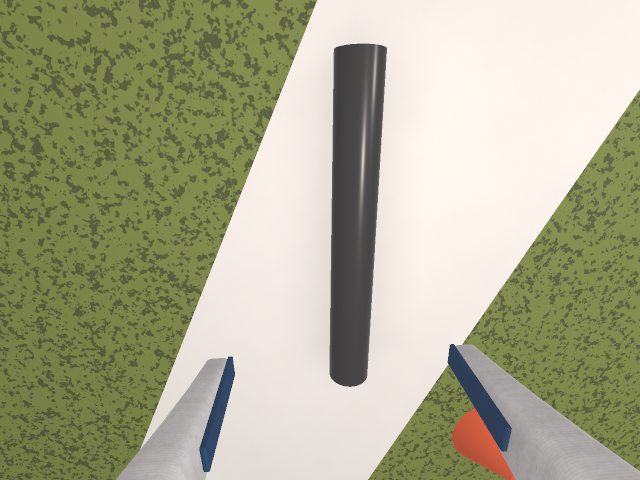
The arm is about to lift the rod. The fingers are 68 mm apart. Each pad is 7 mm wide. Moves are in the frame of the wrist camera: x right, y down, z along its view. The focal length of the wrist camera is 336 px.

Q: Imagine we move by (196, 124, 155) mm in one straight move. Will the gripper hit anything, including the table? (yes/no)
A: no
